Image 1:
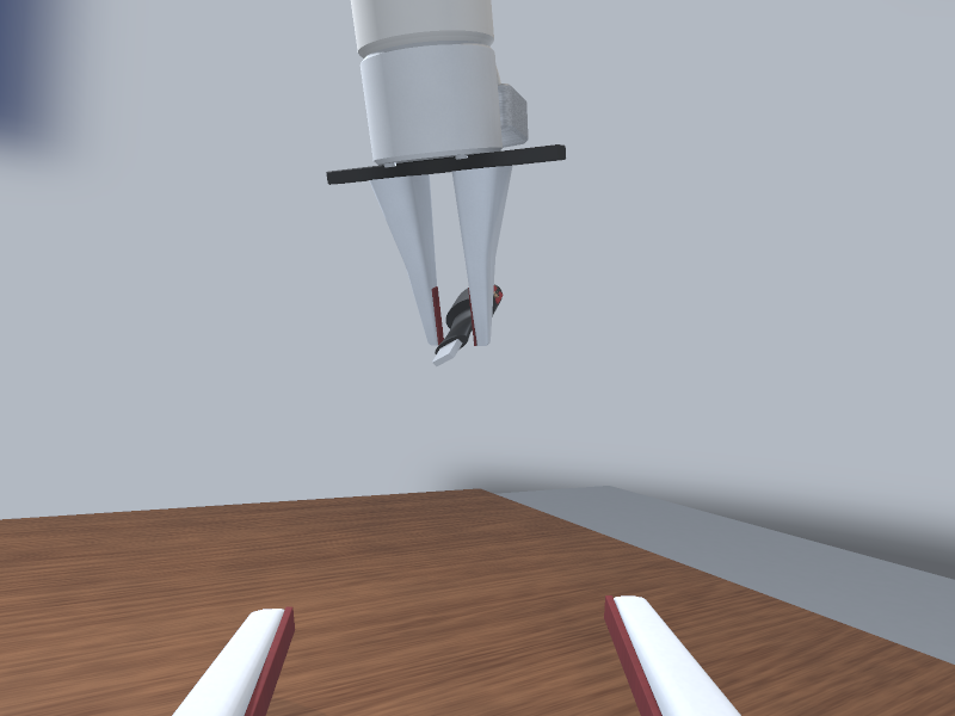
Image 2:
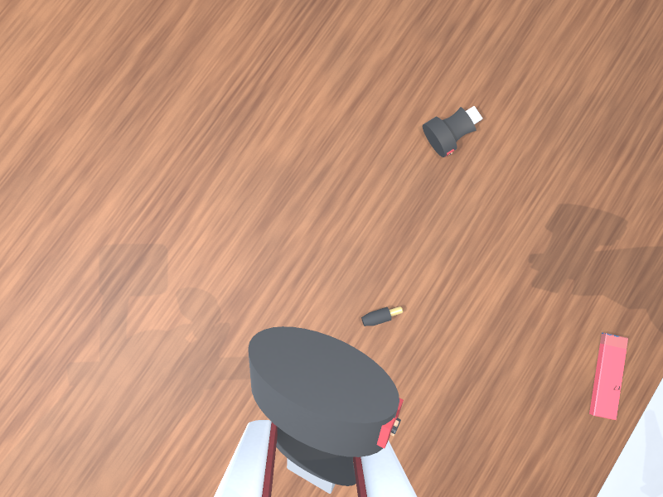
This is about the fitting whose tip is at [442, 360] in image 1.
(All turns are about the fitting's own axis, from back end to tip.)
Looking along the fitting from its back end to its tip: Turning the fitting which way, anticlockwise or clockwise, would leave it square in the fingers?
anticlockwise
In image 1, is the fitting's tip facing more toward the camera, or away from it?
toward
